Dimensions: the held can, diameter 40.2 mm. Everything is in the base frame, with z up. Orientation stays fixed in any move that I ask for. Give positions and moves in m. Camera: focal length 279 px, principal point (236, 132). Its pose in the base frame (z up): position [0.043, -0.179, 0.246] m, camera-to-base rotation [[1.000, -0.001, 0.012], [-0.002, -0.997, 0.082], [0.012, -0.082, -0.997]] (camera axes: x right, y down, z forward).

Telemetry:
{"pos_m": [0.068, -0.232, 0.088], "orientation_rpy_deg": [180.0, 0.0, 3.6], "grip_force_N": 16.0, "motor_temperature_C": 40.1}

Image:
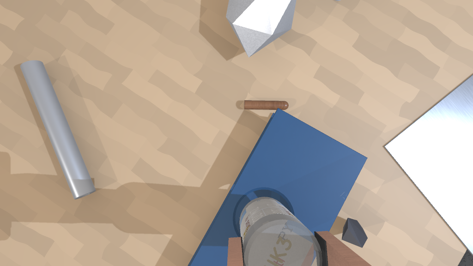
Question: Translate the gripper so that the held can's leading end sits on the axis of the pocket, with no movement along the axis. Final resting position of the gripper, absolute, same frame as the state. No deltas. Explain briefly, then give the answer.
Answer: Now at [0.068, -0.232, 0.088]
Move by [0.000, 0.002, 0.000]
x: 0.068 + 0.000 = 0.068
y: -0.232 + 0.002 = -0.230
z: 0.088 + 0.000 = 0.088
=> [0.068, -0.230, 0.088]

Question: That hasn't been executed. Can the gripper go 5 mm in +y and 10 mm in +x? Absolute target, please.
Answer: [0.078, -0.227, 0.088]
